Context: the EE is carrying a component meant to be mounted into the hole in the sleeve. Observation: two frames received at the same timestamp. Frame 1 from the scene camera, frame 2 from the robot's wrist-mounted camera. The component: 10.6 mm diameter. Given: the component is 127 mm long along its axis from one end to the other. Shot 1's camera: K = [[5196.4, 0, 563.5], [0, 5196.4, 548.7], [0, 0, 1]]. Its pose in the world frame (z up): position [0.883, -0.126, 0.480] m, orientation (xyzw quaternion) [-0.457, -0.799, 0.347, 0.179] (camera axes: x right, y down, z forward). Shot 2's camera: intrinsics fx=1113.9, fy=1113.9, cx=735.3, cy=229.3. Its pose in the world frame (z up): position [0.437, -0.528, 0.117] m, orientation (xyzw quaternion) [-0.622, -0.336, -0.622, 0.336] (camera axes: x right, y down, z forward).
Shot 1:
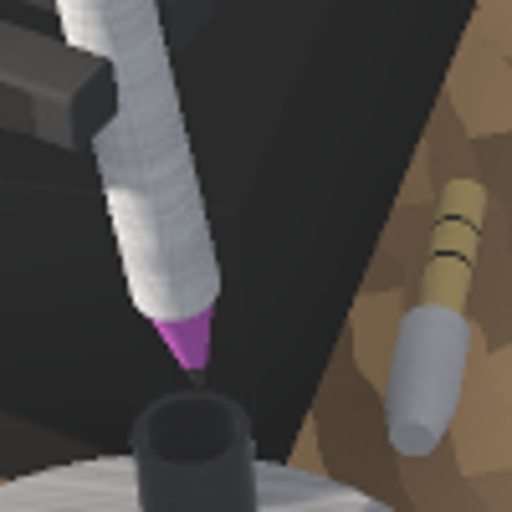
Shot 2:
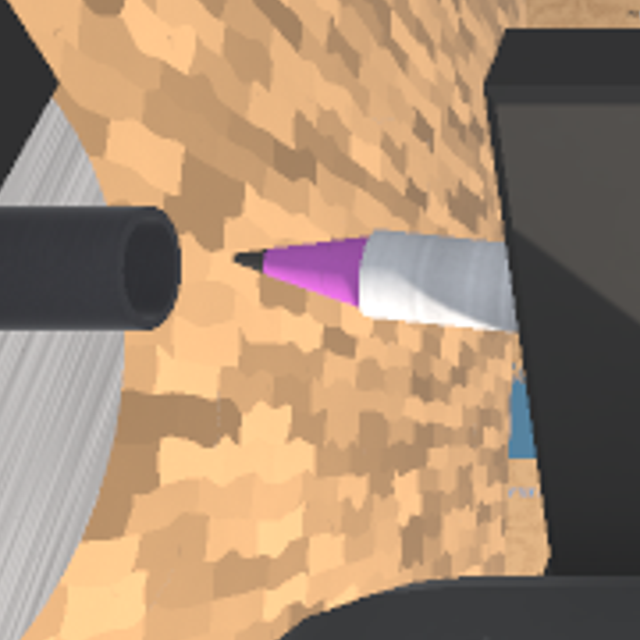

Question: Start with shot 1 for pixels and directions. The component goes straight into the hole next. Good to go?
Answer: No. Swing the component's back end 5.3 degrees to the right and 3.7 degrees further from the camera, pivoting on its leading end. Move the component 2 mm to the left and 1 mm further from the camera. Then push it straight in.
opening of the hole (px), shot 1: (190, 431)
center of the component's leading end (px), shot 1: (199, 383)
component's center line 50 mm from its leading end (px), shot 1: (126, 85)
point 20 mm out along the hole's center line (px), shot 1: (177, 309)
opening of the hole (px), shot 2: (151, 268)
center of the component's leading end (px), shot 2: (233, 257)
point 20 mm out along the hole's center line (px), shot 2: (320, 268)
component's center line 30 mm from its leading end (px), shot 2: (484, 284)
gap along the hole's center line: 9 mm
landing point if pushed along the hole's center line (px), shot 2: (159, 257)
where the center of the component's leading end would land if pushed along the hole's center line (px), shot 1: (205, 437)

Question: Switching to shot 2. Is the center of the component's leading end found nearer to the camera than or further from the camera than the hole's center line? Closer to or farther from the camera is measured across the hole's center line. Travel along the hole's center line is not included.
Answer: further

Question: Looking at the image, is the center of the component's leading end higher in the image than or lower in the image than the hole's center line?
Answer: higher

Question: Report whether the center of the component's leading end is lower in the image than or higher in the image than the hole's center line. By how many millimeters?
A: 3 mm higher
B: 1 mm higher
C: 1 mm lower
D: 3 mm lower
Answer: B
